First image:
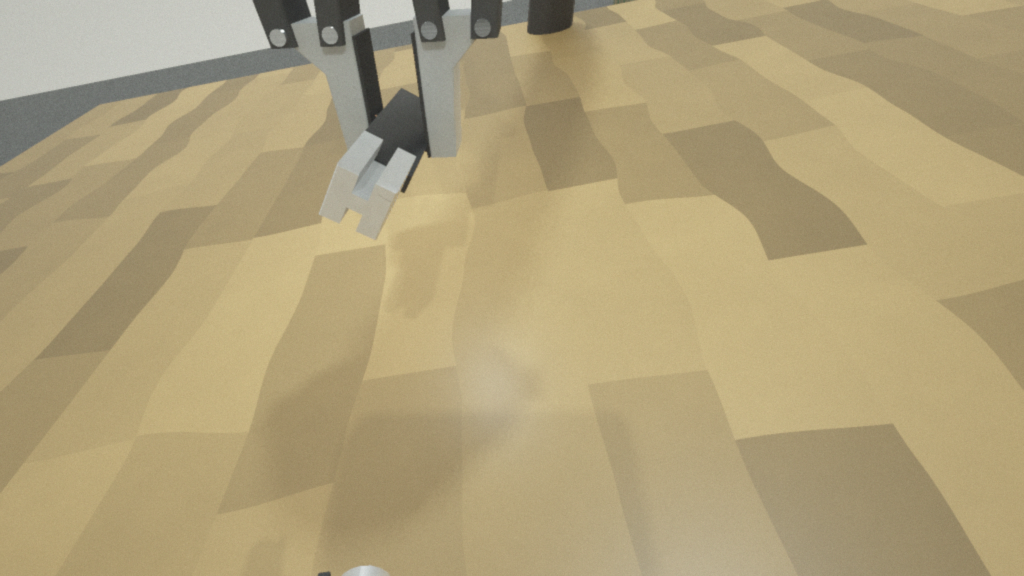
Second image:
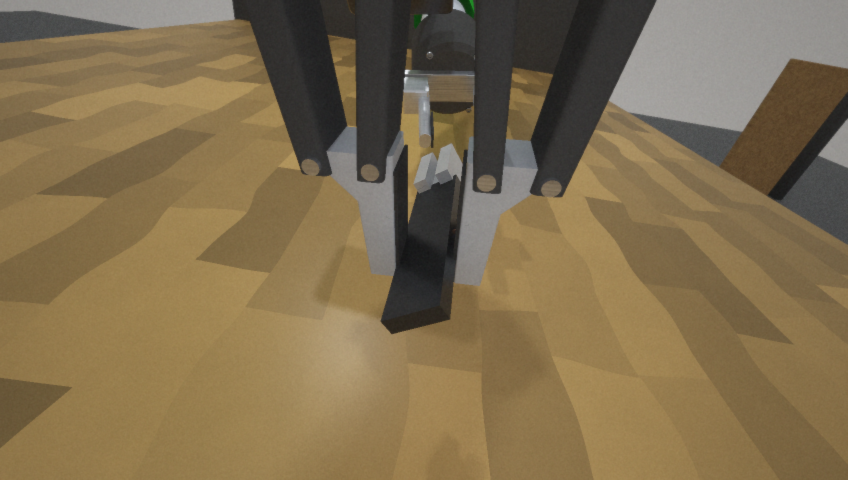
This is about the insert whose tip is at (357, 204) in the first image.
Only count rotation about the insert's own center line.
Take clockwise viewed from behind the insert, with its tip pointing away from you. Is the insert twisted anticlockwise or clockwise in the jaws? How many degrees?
anticlockwise, 31°
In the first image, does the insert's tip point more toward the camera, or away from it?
toward
